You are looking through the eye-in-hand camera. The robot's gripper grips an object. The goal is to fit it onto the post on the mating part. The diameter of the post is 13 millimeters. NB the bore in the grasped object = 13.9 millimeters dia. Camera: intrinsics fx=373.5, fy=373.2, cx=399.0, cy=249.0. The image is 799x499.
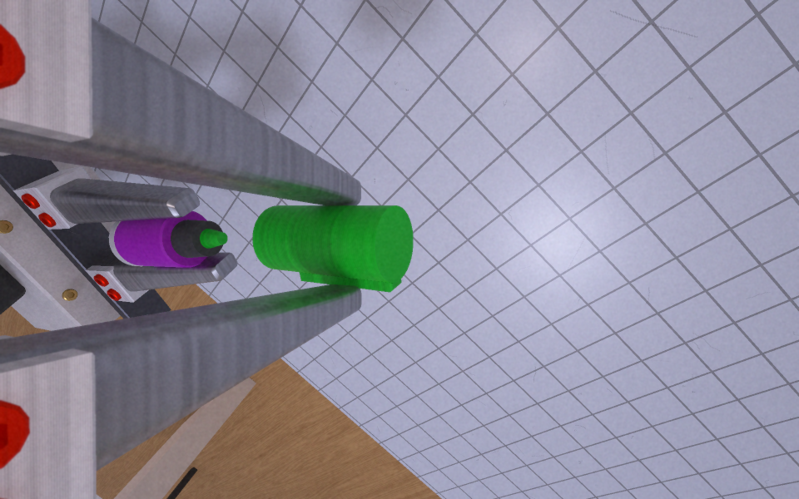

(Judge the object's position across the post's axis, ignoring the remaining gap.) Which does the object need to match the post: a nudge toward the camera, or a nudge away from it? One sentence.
It needs a nudge away from the camera.
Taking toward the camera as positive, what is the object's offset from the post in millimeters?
5.6 mm
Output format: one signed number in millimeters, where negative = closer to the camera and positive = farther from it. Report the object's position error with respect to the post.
-5.6
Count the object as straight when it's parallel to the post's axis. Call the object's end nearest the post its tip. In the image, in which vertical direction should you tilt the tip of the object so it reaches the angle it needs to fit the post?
Down
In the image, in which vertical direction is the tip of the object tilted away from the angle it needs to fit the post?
Up
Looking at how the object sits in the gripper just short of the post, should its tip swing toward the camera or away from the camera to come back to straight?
Its tip should swing 3° toward the camera.
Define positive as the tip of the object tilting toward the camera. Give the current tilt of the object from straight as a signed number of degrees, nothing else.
-3
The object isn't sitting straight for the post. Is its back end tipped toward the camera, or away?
Toward
